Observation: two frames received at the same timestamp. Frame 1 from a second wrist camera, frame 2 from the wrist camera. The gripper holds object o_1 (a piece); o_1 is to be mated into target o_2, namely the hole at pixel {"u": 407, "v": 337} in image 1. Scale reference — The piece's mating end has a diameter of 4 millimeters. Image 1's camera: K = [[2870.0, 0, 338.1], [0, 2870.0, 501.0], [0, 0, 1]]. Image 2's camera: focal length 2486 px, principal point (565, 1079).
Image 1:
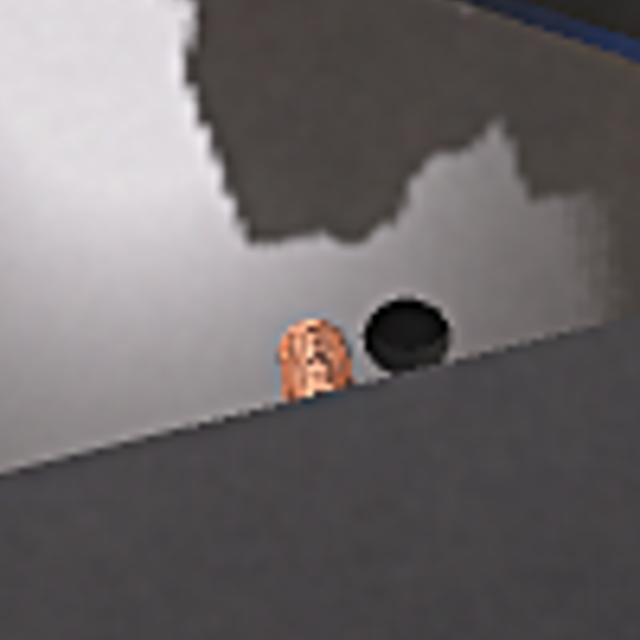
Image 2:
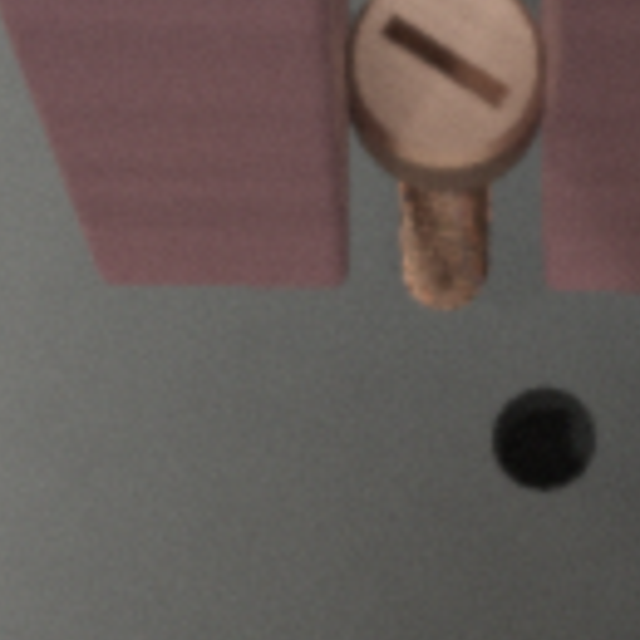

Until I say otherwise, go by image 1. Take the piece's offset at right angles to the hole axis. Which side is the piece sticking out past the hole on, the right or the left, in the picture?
left
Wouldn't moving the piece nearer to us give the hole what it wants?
No
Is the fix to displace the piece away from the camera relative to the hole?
Yes
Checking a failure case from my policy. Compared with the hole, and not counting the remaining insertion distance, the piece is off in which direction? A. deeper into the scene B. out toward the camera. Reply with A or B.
B
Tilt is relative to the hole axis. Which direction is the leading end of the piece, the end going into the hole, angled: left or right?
left
